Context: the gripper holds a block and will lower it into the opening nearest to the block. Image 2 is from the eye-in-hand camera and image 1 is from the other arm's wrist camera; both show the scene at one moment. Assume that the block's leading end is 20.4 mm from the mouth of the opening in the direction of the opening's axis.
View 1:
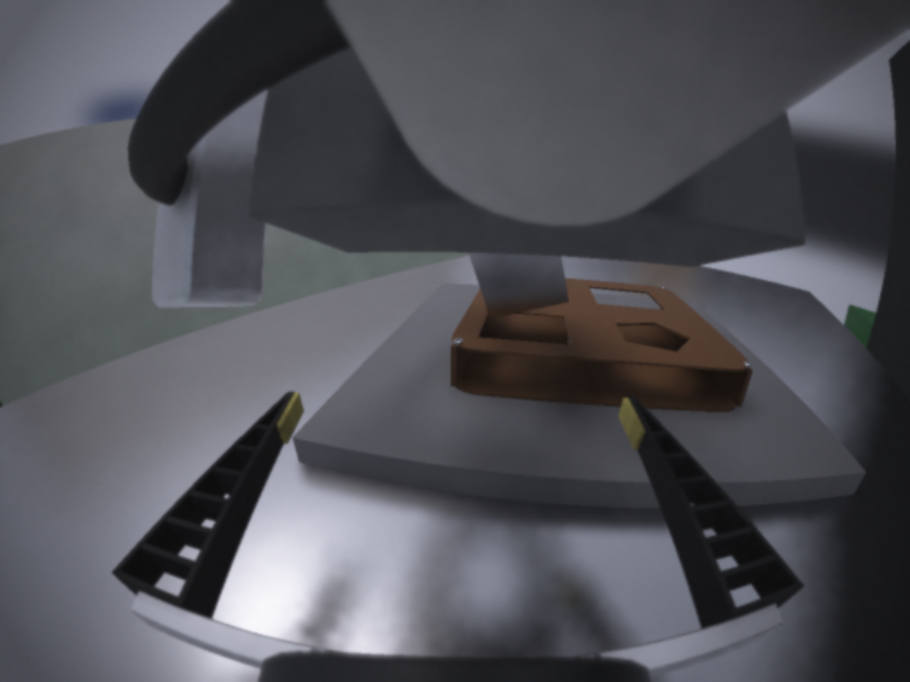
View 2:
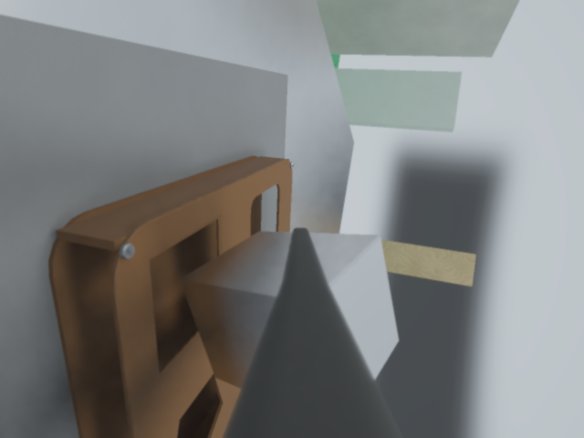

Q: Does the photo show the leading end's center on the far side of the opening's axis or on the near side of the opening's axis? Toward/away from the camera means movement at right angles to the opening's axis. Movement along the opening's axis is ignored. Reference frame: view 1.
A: near side
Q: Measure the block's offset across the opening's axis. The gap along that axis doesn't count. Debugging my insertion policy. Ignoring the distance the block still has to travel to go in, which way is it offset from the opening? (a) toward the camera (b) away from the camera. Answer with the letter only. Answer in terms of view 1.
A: a
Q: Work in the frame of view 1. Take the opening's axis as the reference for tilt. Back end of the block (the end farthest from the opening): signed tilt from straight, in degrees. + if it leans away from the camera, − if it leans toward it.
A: -20°
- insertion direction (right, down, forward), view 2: [-0.95, -0.14, 0.27]
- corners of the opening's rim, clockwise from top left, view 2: [151, 260], [219, 218], [221, 309], [161, 374]
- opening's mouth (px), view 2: [193, 289]
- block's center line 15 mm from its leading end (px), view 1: [520, 266]
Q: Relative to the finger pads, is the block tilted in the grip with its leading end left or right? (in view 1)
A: right
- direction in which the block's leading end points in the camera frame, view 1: [0.30, 0.74, 0.60]
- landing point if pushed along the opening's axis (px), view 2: [191, 289]
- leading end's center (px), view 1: [525, 289]
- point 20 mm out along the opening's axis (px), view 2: [237, 299]
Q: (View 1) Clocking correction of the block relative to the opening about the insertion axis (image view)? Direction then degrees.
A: CW 6 deg
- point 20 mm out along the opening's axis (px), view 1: [527, 289]
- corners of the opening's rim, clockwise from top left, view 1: [489, 309], [564, 314], [569, 343], [477, 336]
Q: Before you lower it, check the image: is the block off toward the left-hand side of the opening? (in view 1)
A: Yes
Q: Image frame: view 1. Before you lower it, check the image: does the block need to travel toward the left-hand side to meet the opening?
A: No
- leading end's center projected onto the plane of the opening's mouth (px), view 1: [523, 325]
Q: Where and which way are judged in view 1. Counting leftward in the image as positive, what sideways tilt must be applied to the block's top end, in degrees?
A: -14°
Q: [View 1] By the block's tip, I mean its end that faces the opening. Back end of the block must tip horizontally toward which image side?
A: Right
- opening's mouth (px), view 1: [525, 324]
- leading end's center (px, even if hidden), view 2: [237, 299]
